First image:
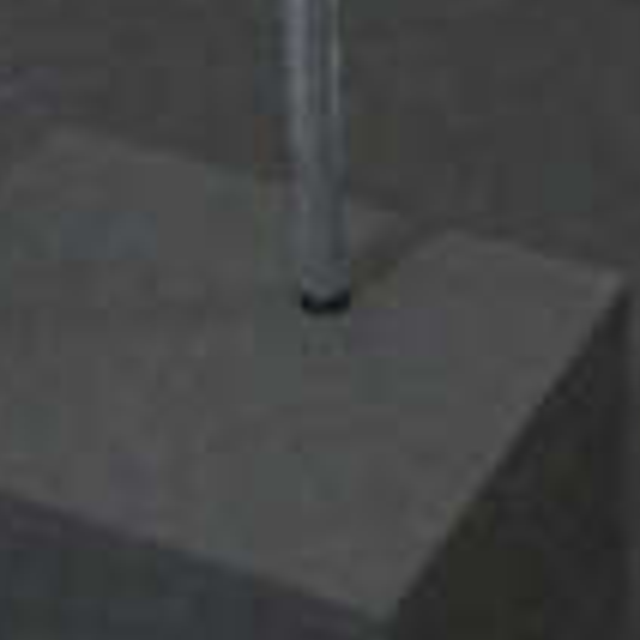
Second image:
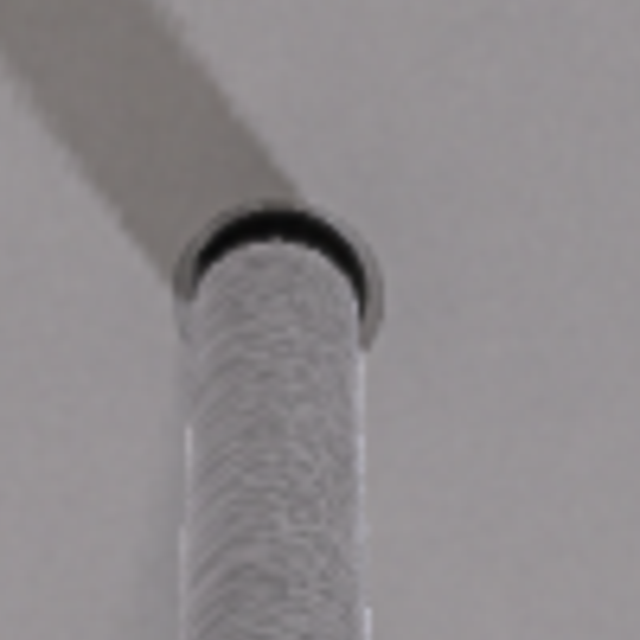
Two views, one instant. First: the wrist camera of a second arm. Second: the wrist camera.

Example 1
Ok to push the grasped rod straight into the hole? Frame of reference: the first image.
Yes. It's lined up and straight, so push it straight in.
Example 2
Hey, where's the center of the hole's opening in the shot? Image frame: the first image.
(325, 297)
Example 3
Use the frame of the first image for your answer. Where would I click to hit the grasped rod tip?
(325, 286)
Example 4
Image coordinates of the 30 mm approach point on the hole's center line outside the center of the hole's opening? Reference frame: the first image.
(307, 37)
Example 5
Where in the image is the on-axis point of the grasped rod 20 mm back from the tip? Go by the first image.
(315, 120)
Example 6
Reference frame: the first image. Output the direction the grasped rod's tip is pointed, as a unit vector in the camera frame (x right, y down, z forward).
[0.04, 0.75, 0.66]
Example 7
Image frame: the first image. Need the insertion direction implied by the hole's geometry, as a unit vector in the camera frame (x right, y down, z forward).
[0.05, 0.77, 0.64]
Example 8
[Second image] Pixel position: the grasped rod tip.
(274, 311)
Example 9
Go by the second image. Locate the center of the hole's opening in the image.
(278, 297)
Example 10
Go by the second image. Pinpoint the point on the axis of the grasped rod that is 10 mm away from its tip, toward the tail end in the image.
(275, 458)
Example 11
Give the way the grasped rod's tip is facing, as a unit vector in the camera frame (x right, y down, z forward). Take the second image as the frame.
[0.00, -0.44, 0.90]
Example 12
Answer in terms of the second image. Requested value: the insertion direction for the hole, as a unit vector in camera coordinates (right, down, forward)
[0.03, -0.44, 0.90]
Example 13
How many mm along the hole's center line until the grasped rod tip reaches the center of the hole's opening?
1.2 mm
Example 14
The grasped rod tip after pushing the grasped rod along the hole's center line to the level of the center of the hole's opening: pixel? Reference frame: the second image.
(276, 294)
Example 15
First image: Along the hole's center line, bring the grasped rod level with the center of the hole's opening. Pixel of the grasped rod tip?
(326, 296)
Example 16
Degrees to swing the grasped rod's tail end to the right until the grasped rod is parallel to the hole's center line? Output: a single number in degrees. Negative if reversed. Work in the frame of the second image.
-2
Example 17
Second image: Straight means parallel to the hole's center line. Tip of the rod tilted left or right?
Left
